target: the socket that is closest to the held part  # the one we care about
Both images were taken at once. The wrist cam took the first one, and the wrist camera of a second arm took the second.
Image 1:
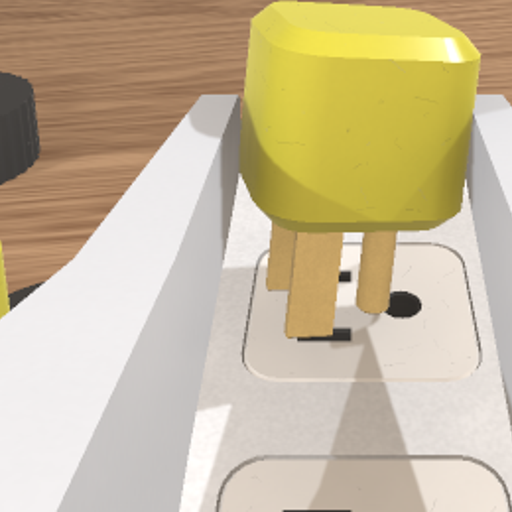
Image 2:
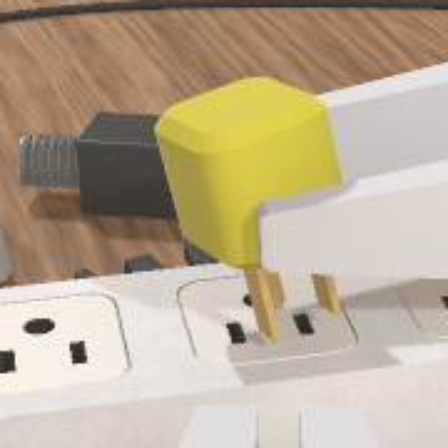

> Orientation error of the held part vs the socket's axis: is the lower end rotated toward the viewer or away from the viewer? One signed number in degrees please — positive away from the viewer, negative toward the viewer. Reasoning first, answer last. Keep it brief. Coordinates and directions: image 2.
If it were straight, the held part would be seen about 60° from end-on
It's seen about 64° from end-on
Its rear end leans 64 - 60 = 4° away from the viewer, so its lower end points toward the viewer
Final answer: -4
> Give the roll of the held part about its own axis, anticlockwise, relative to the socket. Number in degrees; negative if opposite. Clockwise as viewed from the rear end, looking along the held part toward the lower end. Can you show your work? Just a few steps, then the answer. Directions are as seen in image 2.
Across its lower end, its midline runs from (254, 328) to (320, 299)
Matched to the socket, that would run from (251, 325) to (324, 303)
So it's rolled about 16° anticlockwise
Final answer: +16
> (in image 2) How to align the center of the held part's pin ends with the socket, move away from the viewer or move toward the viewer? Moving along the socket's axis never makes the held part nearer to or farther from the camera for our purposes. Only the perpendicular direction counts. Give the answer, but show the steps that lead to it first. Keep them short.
Image 2: lower end at (287, 314), socket at (264, 314)
Image 1: lower end at (332, 309), socket at (361, 304)
Let g be the gap along the axis, d the offset away from image 2's camera, and s the offset to the right in image 2
s ≈ 4.4 mm
In image 2 it looks 0.0 mm out along the axis: 0.86 g + 0.51 d = 0.0
In image 1 it looks -4.1 mm across the axis (right is positive): 0.98 d - 0.18 s = -4.1
Solving: g = 2.0 mm, d = -3.4 mm
Final answer: away
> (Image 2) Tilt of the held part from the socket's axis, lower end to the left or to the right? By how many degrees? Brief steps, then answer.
Lower end at (287, 314)
30 mm back along its center line: (251, 166)
If it were straight, that would be at (285, 167)
The difference has a component of 34.1 px to the left
At about 5.63 px/mm, that's 34.1 / 5.63 = 6.1 mm
Its rear end leans asin(6.1 / 30) = 12° that way, so its lower end points to the right
Final answer: 12° right
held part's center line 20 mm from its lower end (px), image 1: (347, 173)
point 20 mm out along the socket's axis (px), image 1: (361, 183)
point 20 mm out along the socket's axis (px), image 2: (261, 219)
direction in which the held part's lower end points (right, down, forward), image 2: [0.22, 0.91, 0.35]
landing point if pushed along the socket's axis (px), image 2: (288, 323)
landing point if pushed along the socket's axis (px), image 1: (332, 321)
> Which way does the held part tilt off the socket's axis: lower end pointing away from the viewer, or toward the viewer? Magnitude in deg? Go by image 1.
11° toward
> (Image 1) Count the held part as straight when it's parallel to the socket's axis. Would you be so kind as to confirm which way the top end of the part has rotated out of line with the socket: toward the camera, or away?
Away
